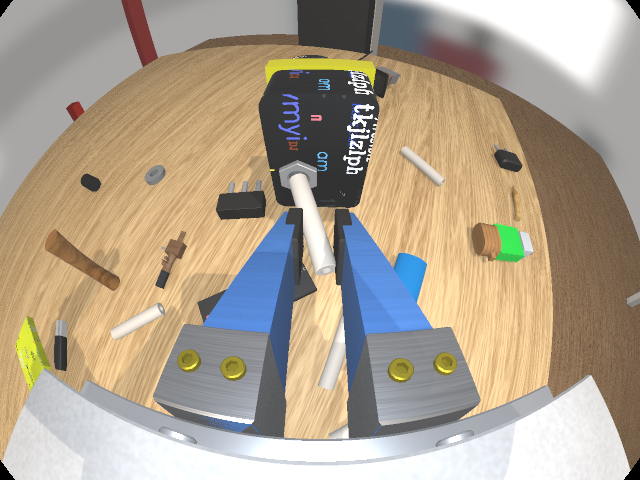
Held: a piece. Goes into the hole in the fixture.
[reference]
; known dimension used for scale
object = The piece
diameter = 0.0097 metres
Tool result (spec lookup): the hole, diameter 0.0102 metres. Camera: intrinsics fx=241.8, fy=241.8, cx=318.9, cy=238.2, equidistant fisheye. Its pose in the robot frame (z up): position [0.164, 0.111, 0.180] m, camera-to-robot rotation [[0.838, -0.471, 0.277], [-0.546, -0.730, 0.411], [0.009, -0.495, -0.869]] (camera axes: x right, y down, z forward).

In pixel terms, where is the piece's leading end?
[298, 180]
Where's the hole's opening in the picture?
[298, 179]
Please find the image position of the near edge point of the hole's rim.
[299, 172]
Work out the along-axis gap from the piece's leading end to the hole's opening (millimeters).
2.4 mm
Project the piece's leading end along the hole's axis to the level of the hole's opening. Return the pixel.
[298, 177]
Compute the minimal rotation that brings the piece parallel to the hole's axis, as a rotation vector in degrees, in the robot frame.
[1, -1, -17]
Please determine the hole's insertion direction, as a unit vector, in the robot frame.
[0.56, 0.83, 0.00]
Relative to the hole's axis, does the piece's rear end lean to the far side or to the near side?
Near side
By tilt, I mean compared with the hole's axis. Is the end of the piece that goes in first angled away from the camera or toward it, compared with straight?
away
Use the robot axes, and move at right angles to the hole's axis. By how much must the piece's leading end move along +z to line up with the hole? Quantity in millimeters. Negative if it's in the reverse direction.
-1.6
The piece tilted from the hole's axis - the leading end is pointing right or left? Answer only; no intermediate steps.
Left
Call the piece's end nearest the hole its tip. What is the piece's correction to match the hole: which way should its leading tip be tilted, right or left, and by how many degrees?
Right, 16 degrees
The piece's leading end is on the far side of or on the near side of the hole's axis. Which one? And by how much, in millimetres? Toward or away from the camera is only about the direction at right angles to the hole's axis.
Near side, 1.6 mm
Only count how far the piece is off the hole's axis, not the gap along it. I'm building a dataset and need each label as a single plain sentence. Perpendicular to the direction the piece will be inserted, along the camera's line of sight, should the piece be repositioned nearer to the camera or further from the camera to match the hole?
It should be repositioned further from the camera.
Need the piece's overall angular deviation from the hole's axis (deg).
17°
